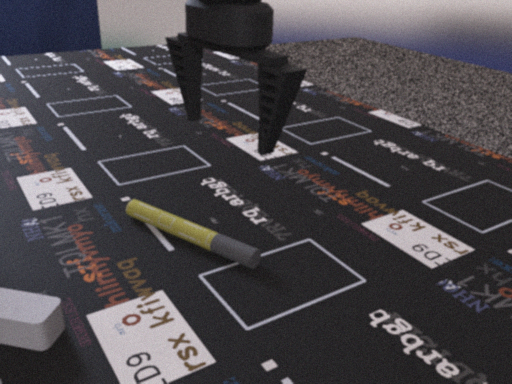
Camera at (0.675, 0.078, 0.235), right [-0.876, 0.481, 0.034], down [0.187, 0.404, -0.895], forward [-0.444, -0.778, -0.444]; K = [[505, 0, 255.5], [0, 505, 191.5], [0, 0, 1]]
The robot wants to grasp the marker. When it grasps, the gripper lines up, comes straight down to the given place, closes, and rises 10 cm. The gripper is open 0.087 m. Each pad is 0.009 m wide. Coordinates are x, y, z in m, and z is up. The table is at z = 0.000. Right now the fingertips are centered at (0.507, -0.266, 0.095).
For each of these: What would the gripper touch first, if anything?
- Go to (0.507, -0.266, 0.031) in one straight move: Nothing
